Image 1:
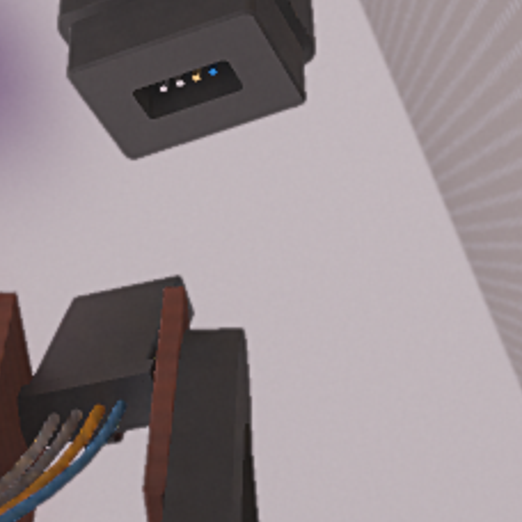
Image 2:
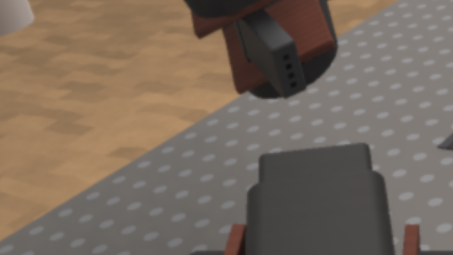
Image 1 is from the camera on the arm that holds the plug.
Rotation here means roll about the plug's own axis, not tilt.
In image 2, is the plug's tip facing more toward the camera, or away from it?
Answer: Toward
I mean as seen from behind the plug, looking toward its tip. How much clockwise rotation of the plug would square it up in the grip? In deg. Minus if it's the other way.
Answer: 14
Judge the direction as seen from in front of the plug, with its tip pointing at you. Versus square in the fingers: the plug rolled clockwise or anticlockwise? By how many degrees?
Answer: 14° clockwise
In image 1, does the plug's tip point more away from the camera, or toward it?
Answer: Away
